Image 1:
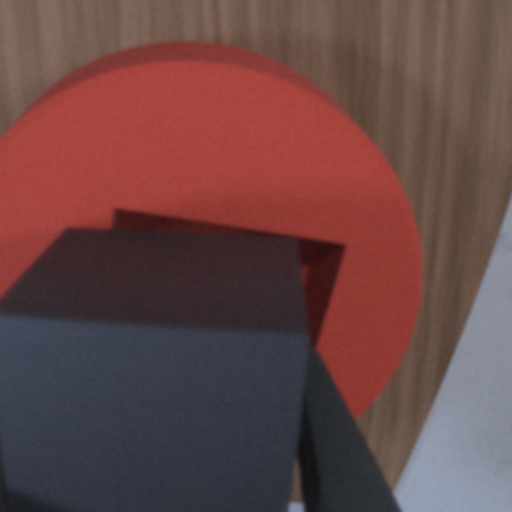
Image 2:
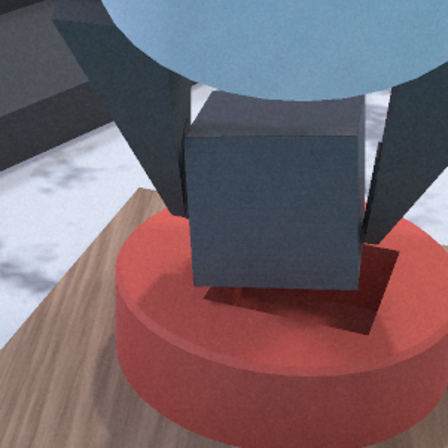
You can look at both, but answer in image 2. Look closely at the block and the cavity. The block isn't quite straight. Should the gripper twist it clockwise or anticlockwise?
clockwise

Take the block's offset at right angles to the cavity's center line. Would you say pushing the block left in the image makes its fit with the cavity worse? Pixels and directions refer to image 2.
Yes

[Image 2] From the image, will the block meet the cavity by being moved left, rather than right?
No

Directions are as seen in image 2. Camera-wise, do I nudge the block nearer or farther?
nearer

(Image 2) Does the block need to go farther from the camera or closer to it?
Closer to the camera, by 1.0 mm.

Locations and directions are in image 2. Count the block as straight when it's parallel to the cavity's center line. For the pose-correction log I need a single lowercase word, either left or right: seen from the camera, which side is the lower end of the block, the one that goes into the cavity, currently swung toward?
right

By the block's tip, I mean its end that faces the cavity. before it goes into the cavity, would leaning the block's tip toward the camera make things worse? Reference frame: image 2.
yes
